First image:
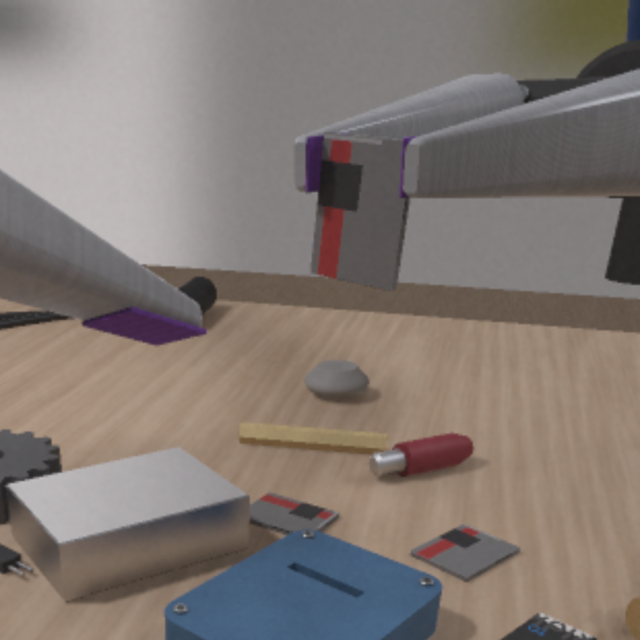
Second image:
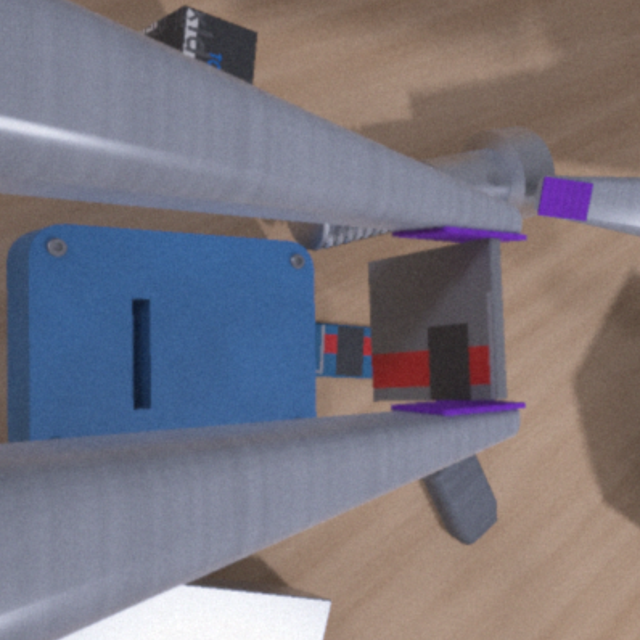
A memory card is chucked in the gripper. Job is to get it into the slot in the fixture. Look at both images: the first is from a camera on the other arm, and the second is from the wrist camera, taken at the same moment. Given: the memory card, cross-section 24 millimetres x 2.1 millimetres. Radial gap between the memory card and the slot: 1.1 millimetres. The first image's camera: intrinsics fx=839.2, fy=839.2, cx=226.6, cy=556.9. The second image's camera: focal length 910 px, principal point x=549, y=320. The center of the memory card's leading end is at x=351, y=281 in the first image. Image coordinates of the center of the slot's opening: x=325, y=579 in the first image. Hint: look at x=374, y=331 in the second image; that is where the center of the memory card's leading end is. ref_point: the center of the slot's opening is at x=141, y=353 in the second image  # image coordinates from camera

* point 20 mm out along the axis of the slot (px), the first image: x=329, y=520
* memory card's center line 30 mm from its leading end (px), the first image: x=369, y=145
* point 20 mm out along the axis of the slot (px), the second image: x=179, y=353
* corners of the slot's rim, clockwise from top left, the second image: x=132, y=298, x=150, y=298, x=151, y=408, x=133, y=409
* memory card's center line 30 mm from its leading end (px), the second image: x=490, y=318
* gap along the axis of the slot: 88.1 mm
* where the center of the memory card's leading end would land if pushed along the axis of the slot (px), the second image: x=154, y=340
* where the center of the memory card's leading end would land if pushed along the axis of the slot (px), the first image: x=327, y=586

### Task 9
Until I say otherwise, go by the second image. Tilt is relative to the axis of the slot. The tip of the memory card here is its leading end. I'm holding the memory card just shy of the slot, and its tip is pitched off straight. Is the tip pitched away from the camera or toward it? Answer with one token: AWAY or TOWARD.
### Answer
AWAY

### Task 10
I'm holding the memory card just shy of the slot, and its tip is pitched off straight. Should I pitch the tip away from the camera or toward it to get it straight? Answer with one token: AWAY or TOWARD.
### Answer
TOWARD

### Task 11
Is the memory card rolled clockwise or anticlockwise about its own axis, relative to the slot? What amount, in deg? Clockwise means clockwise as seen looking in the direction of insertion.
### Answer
0°

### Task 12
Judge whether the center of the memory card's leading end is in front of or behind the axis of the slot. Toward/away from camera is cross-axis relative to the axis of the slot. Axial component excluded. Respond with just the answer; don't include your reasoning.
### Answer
behind

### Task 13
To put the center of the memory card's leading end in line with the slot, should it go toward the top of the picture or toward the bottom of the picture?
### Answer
down

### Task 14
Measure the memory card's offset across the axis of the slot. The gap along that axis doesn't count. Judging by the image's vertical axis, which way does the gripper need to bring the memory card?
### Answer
Down
